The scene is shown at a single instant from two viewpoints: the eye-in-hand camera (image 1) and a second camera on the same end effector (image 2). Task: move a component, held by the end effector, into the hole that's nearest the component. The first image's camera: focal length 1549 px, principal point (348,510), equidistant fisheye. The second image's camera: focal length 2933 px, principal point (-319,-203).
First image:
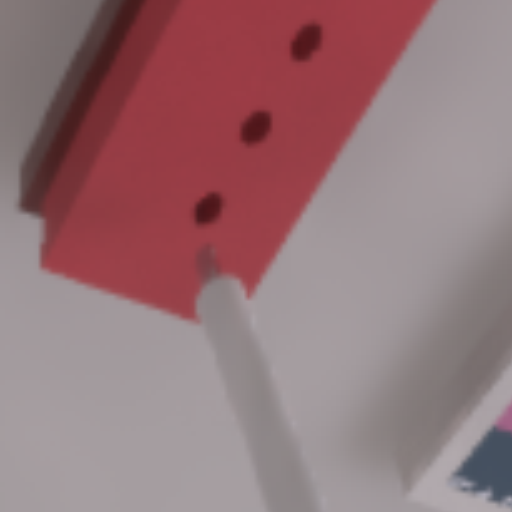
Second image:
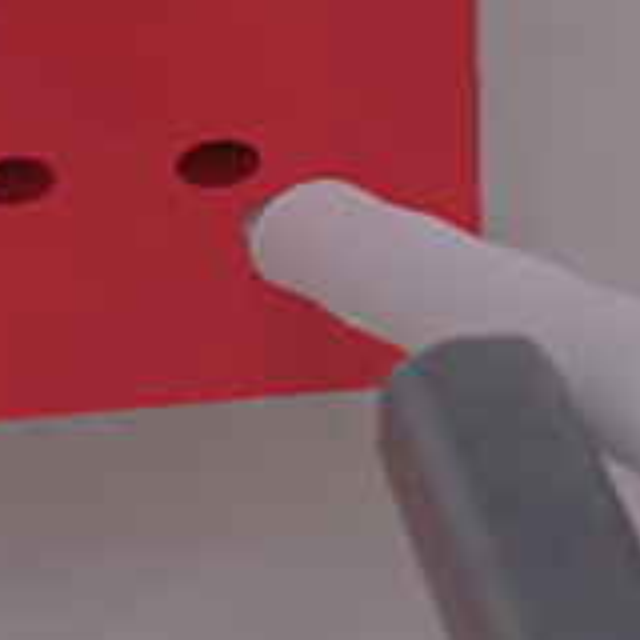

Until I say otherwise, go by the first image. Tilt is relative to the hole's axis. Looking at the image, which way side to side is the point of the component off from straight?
Left

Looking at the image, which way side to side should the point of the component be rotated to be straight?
Right

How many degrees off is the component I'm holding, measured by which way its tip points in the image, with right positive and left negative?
-9°

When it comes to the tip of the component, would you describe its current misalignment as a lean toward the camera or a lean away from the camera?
Toward

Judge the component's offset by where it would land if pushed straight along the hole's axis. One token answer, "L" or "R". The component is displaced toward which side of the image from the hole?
L

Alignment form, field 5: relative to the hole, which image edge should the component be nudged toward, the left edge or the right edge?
Right edge

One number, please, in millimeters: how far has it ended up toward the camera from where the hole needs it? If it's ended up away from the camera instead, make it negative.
-1.0 mm

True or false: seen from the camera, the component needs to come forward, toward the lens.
True

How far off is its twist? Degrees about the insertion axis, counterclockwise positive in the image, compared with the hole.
+17

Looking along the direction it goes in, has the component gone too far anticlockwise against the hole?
Yes
